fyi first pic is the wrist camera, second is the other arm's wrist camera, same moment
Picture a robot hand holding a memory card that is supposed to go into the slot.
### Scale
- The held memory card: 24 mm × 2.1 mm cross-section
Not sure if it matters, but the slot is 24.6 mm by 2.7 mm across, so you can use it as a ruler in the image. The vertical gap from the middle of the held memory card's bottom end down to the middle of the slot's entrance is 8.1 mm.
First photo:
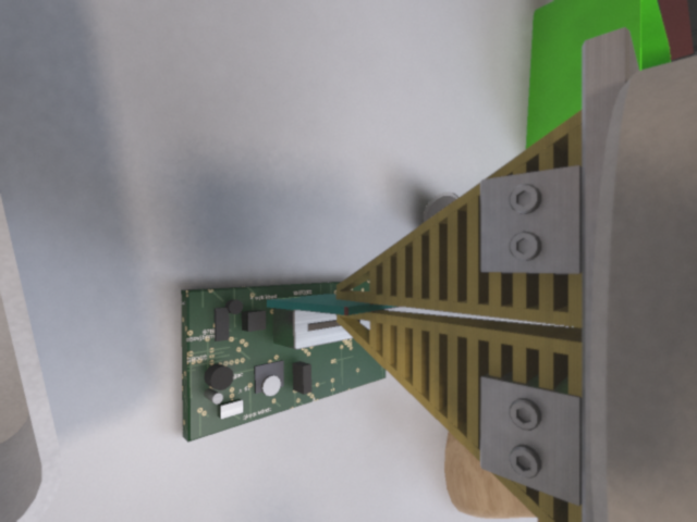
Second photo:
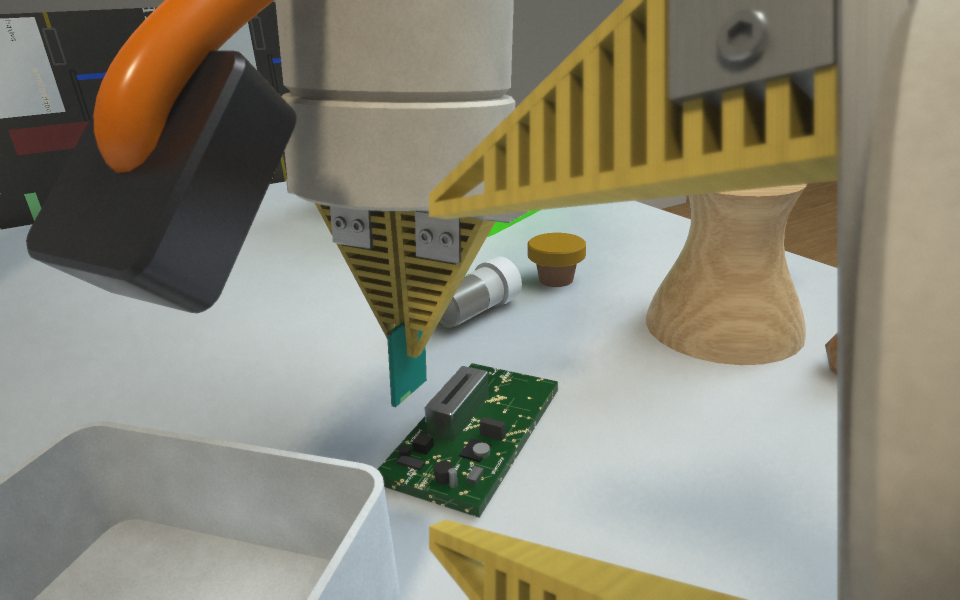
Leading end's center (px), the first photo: (299, 299)
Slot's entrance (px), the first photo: (335, 323)
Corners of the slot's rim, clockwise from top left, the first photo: (307, 323), (360, 315), (360, 323), (307, 331)
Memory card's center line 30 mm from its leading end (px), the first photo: (374, 305)
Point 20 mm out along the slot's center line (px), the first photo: (374, 329)
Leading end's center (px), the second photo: (409, 393)
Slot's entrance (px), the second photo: (457, 388)
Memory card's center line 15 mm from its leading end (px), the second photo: (408, 360)
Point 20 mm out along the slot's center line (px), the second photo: (454, 348)
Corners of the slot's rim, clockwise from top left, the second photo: (467, 373), (472, 374), (446, 404), (440, 403)
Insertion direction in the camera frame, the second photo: [0.05, 0.90, 0.44]
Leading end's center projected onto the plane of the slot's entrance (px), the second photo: (411, 409)
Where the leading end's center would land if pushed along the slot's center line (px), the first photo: (285, 298)
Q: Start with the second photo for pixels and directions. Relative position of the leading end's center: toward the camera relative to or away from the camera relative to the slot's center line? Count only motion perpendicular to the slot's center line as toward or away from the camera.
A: Toward
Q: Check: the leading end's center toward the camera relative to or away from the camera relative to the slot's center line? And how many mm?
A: Toward, 12.0 mm
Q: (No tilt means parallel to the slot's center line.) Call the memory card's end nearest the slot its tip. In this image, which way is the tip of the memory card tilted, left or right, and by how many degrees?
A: Left, 3 degrees
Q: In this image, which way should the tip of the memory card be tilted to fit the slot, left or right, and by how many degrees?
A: Right, 3 degrees
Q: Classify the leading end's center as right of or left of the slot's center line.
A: Left
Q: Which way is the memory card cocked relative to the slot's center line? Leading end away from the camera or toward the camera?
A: Toward
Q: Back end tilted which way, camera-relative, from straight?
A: Away from the camera.
